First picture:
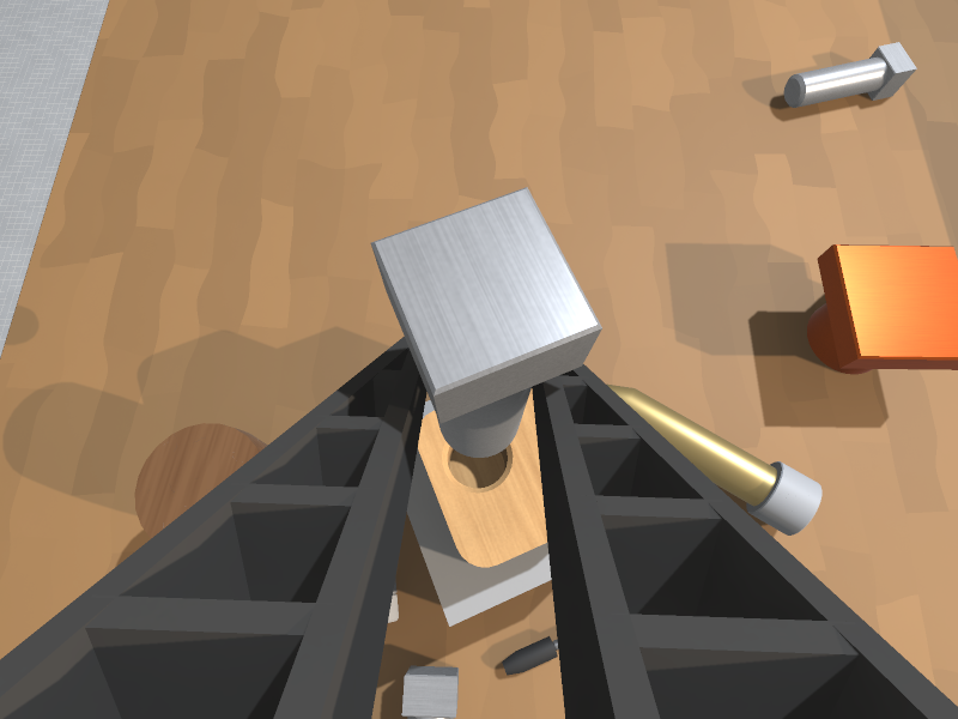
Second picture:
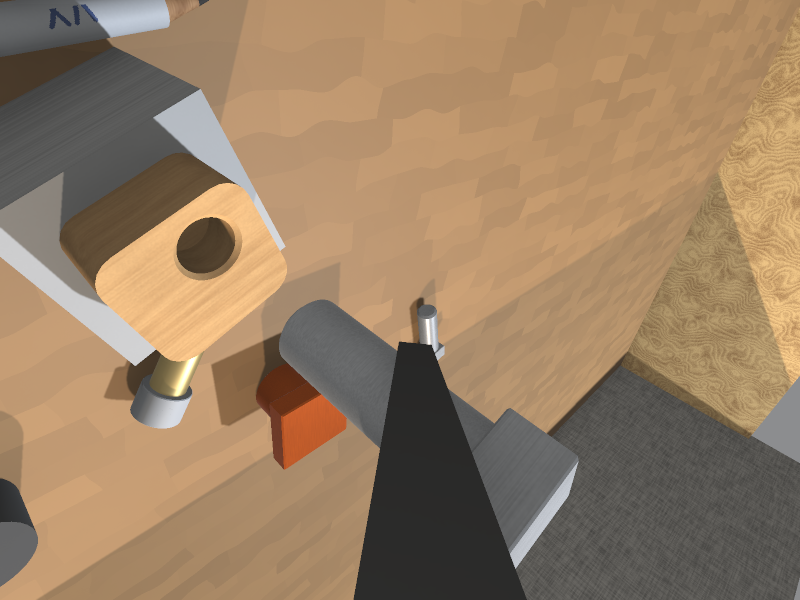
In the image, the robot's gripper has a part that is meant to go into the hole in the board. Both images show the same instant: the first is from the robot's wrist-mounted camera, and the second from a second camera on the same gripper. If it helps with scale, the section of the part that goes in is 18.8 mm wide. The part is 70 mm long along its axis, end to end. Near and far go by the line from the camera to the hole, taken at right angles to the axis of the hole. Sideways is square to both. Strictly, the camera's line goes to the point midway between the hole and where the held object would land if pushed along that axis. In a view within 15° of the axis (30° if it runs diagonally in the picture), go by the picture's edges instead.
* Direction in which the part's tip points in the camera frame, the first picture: [-0.01, 0.33, 0.94]
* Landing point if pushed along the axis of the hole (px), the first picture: [477, 456]

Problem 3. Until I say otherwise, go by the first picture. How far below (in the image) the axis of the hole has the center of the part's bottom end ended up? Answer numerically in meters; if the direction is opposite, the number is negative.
-0.0001
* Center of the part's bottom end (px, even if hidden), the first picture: [478, 419]
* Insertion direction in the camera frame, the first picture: [-0.01, 0.33, 0.94]
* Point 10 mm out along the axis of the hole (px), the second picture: [225, 261]
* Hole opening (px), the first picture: [477, 456]
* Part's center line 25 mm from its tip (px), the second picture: [371, 382]

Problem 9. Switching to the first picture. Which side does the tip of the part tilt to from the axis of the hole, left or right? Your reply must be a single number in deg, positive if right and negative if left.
0
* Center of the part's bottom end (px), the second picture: [305, 328]
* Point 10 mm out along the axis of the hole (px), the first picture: [477, 450]
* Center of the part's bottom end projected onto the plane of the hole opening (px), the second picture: [209, 248]
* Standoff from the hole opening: 0.0500 m
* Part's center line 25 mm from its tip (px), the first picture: [480, 389]
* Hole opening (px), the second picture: [209, 248]

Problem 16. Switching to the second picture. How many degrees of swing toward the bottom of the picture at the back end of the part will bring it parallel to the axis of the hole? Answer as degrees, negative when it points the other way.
0
